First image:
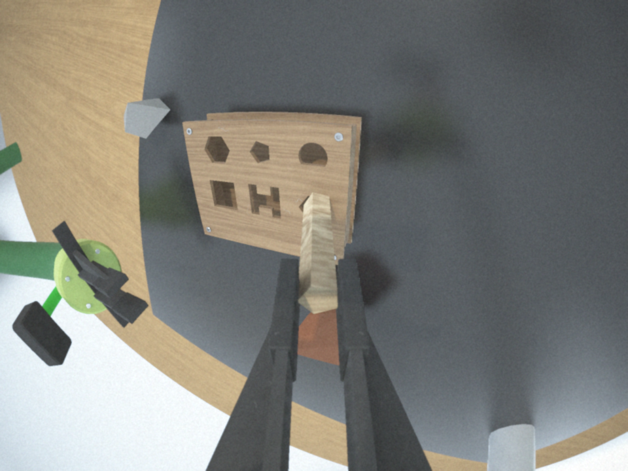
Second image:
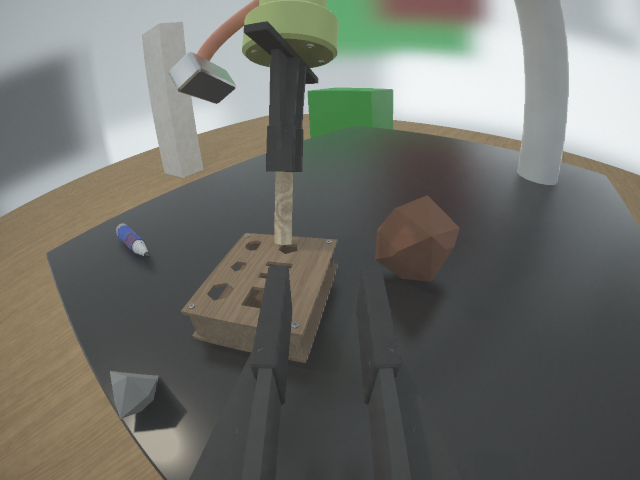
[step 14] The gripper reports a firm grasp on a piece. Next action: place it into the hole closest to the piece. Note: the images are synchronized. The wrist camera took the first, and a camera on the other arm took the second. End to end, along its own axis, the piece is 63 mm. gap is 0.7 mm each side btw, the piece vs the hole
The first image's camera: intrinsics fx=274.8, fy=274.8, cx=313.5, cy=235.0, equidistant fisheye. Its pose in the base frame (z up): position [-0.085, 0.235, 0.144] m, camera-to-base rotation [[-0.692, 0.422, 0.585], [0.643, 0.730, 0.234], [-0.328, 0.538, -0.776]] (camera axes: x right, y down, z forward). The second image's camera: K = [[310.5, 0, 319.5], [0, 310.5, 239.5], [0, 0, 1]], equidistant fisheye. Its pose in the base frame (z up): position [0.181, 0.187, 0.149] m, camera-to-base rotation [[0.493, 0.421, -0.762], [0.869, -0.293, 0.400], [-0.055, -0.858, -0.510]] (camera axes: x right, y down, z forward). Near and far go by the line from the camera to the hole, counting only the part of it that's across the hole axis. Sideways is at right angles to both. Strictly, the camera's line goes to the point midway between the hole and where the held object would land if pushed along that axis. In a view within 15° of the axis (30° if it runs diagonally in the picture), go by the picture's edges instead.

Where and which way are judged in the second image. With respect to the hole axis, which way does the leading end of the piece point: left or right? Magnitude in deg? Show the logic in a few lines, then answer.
Leading end at (283, 243)
50 mm back along its center line: (284, 177)
If it were straight, that would be at (276, 181)
The difference has a component of 9.4 px right
At about 1.39 px/mm, that's 9.4 / 1.39 = 6.8 mm
Its back end leans asin(6.8 / 50) = 8° that way, so its leading end points left
Final answer: 8° left
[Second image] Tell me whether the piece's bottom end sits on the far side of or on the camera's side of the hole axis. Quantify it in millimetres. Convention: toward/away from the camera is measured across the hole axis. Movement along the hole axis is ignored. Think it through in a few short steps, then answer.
The second image: leading end at (283, 243), hole at (288, 248)
The first image: leading end at (318, 204), hole at (312, 209)
Let g be the gap along the axis, d the offset away from the second image's camera, and s the offset to the right in the second image
s ≈ -3.1 mm
In the second image it looks 4.5 mm out along the axis: 0.85 g + 0.52 d = 4.5
In the first image it looks -3.7 mm out along the axis: 0.57 g - 0.66 d + 0.49 s = -3.7
Solving: g = 2.1 mm, d = 5.2 mm
Final answer: 5.2 mm to the far side
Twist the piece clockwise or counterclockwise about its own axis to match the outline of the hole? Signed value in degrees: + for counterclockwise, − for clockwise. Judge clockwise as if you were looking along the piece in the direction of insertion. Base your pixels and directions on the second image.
-4
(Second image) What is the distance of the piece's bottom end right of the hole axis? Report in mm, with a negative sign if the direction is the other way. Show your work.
Leading end at (283, 243), hole at (288, 248)
Gap along the axis ≈ 2.2 mm
Pushed straight in, it lands at (284, 245)
Its miss has a component of 4.1 px left
Scale that way ≈ 1.31 px/mm
Offset = 4.1 / 1.31 = 3.1 mm
Final answer: -3.1
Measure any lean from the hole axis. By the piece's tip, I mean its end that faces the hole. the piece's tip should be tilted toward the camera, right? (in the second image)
no
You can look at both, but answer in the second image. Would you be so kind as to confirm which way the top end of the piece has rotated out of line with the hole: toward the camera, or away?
Away
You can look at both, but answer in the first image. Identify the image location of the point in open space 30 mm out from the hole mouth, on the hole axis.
(290, 241)
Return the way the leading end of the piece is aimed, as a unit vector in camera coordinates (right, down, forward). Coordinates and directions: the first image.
[0.00, -0.58, 0.81]
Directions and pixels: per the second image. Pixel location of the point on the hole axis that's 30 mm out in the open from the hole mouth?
(284, 212)
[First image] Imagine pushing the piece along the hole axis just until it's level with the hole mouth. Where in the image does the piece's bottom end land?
(319, 202)
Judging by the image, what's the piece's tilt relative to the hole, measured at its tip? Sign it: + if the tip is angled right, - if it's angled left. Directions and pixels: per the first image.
-17°
